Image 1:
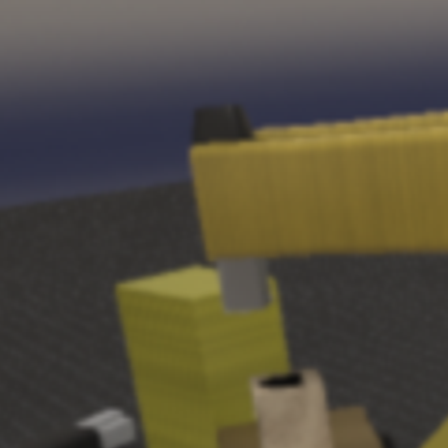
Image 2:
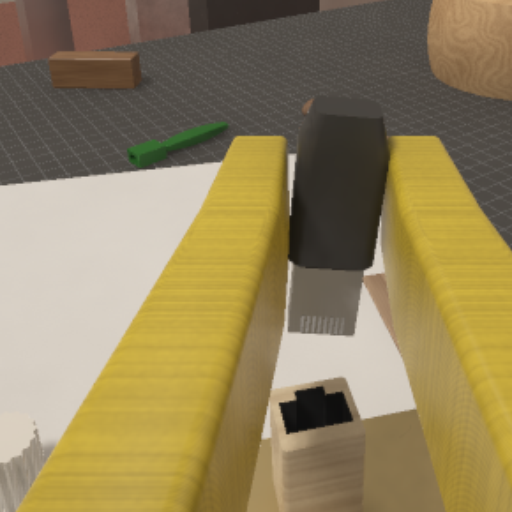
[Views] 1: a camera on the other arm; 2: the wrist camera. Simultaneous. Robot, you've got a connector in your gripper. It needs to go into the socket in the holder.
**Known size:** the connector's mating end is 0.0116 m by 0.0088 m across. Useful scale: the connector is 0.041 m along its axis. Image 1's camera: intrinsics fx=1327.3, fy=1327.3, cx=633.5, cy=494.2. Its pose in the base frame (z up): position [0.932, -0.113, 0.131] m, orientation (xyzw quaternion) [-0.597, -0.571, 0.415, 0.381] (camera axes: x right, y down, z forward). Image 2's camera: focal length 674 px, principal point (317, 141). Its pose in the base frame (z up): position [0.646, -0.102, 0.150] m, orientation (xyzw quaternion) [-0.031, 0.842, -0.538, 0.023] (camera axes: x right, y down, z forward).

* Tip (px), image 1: (252, 307)
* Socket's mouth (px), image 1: (286, 381)
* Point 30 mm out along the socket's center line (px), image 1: (263, 243)
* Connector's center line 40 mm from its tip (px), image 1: (220, 113)
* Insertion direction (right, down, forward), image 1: [0.06, 0.93, 0.37]
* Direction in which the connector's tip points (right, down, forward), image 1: [0.09, 0.96, 0.27]
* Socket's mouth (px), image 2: (315, 411)
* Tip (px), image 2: (320, 323)
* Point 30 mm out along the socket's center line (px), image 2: (314, 276)
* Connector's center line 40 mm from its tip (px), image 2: (346, 114)
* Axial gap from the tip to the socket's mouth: 16.5 mm
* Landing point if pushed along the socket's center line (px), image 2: (320, 392)
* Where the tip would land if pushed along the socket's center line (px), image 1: (265, 382)

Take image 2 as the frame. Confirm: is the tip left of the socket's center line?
No

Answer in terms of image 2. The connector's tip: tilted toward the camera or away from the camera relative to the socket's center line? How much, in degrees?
Toward, 1°

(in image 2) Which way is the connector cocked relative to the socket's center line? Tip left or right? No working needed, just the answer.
Left

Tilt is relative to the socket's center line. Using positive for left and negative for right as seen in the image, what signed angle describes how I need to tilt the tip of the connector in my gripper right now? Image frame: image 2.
-6°

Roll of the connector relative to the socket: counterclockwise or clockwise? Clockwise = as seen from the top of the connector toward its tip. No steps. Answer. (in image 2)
Clockwise

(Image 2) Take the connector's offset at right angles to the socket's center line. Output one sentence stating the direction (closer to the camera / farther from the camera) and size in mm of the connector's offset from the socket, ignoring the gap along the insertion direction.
The connector is 4.6 mm farther from the camera.

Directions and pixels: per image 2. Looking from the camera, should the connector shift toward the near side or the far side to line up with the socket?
Near side

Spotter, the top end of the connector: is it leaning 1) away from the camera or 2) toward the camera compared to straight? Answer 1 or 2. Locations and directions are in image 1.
1

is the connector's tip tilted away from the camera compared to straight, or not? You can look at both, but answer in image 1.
no
